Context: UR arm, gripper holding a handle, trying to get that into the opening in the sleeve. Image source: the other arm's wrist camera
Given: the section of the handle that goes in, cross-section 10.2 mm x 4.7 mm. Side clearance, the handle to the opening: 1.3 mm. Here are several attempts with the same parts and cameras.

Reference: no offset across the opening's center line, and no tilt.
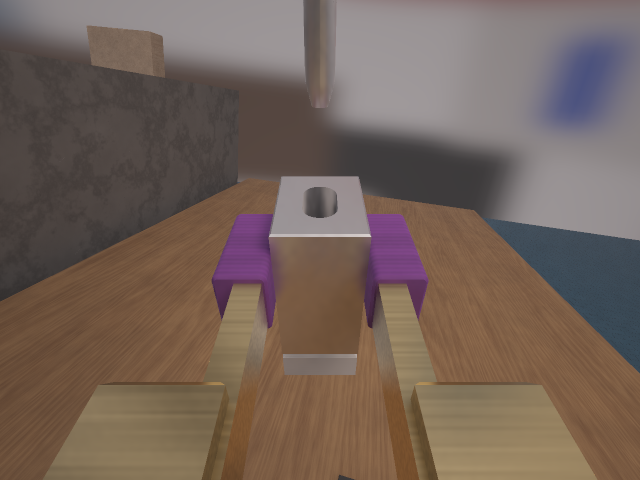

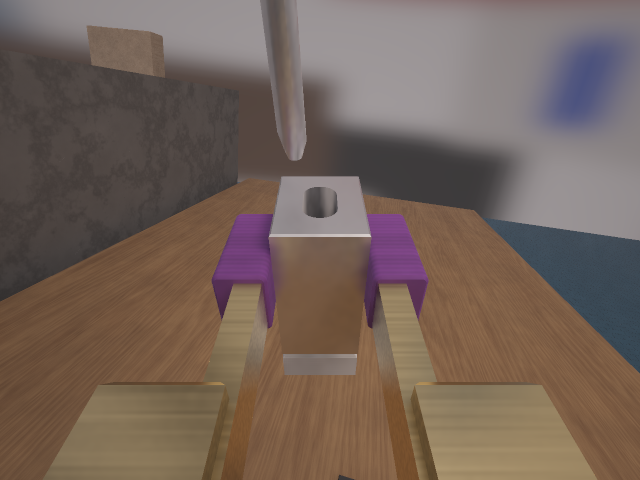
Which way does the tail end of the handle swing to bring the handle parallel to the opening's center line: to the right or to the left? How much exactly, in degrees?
3 degrees right
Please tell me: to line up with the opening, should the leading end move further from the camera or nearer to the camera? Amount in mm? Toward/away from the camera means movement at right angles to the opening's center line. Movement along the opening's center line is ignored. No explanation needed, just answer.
6.5 mm nearer
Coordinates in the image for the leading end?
[293, 153]
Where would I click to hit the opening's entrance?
[319, 201]
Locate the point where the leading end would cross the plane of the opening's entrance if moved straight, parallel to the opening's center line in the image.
[295, 187]
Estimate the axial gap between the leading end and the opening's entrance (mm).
7.7

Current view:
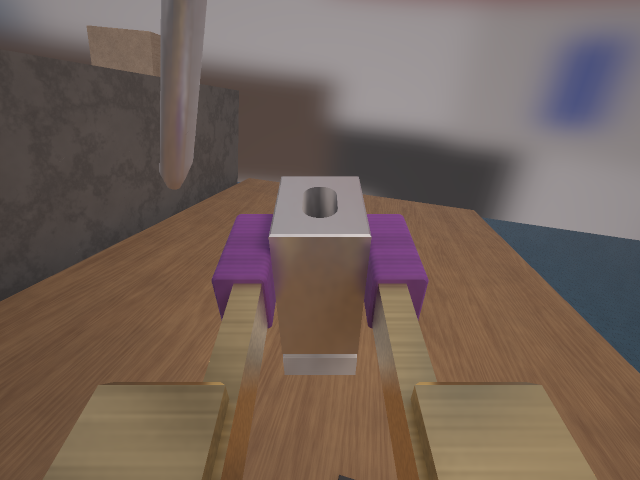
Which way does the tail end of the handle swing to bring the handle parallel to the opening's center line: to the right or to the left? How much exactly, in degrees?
17 degrees left
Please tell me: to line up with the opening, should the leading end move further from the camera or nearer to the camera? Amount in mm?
13.8 mm nearer
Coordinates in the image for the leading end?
[176, 181]
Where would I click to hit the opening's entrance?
[319, 201]
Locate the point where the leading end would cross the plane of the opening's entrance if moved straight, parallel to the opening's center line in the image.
[178, 187]
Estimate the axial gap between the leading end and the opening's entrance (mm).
1.5

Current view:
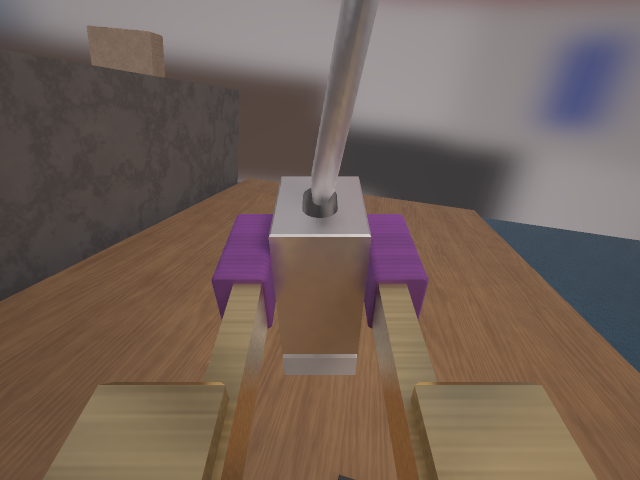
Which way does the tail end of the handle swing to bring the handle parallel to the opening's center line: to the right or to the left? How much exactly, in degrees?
10 degrees left
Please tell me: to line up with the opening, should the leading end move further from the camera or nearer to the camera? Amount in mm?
0.8 mm nearer
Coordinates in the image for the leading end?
[319, 197]
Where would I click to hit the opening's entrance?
[319, 201]
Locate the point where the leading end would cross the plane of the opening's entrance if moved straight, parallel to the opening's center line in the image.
[319, 199]
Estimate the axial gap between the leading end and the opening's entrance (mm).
0.5

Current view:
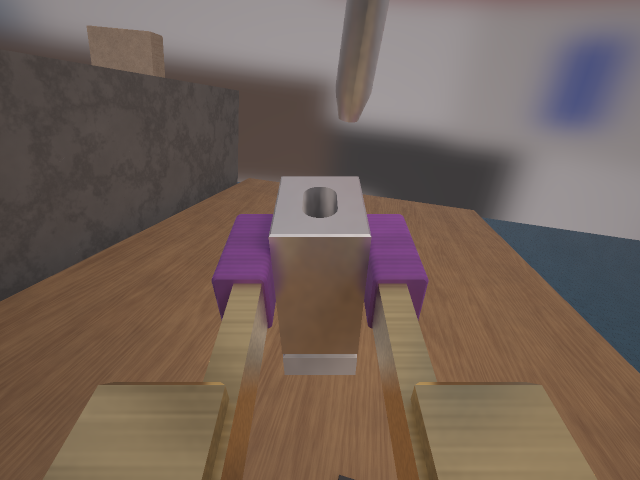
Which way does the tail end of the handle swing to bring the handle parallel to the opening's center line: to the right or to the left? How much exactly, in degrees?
6 degrees left
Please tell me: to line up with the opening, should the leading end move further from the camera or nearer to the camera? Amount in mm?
10.8 mm further
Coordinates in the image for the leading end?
[348, 114]
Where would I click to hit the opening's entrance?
[319, 201]
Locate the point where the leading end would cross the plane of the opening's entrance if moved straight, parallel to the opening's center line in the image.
[342, 231]
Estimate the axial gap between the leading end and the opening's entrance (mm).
20.7

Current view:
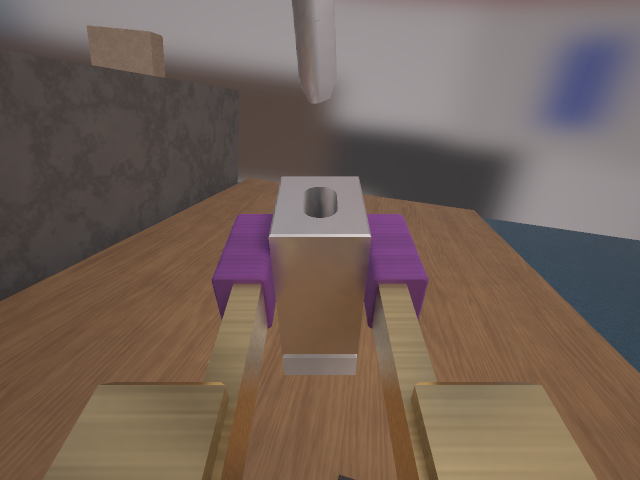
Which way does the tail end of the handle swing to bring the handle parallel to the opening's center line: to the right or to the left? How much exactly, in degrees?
4 degrees right
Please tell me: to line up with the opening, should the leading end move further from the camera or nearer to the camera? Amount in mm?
14.6 mm nearer
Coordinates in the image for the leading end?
[319, 99]
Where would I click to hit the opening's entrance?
[319, 201]
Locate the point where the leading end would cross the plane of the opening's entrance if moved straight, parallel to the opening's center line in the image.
[319, 170]
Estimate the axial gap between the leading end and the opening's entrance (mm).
16.4
